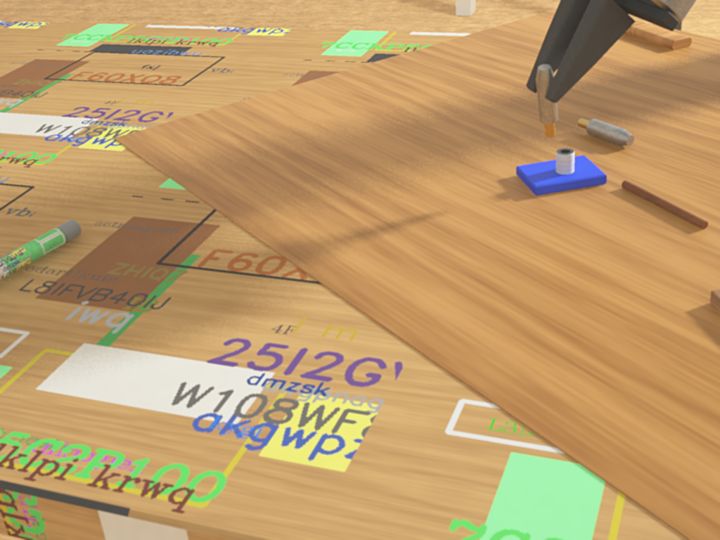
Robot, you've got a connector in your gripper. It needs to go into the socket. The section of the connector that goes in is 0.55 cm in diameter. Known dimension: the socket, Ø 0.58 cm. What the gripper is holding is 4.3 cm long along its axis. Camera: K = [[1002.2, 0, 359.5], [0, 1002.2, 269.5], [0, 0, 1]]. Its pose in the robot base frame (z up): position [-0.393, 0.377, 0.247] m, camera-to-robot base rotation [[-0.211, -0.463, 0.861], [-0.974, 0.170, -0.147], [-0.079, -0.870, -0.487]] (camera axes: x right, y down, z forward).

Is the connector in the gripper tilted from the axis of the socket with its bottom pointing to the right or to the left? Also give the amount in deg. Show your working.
Bottom at (550, 136)
30 mm back along its center line: (546, 89)
If it were straight, that would be at (551, 84)
The difference has a component of 4.9 px to the left
At about 1.87 px/mm, that's 4.9 / 1.87 = 2.6 mm
Its tail end leans asin(2.6 / 30) = 5° that way, so its bottom points to the right
So: 5° right
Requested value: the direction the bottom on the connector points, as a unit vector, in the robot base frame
[0.12, -0.15, -0.98]
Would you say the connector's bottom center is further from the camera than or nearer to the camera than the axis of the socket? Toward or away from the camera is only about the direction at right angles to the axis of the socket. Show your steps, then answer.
Bottom at (550, 136), socket at (565, 151)
Gap along the axis ≈ 11.9 mm
Pushed straight in, it lands at (550, 155)
Its miss has a component of 4.2 px nearer to the camera
Scale that way ≈ 0.69 px/mm
Offset = 4.2 / 0.69 = 6.1 mm
So: nearer
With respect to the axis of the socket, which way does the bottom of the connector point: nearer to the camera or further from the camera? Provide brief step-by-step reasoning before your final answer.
Bottom at (550, 136)
30 mm back along its center line: (546, 89)
If it were straight, that would be at (551, 84)
The difference has a component of 3.2 px nearer to the camera
At about 0.62 px/mm, that's 3.2 / 0.62 = 5.2 mm
Its tail end leans asin(5.2 / 30) = 10° that way, so its bottom points further from the camera
So: further
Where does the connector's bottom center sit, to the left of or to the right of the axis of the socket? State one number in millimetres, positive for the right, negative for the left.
-8.4
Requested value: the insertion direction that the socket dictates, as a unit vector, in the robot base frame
[0.00, 0.00, -1.00]
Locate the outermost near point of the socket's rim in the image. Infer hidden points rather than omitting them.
(565, 153)
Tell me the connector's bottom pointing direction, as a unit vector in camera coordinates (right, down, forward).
[0.19, 0.77, 0.61]
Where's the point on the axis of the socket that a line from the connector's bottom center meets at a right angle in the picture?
(565, 132)
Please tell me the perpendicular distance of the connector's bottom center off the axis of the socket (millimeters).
10.3
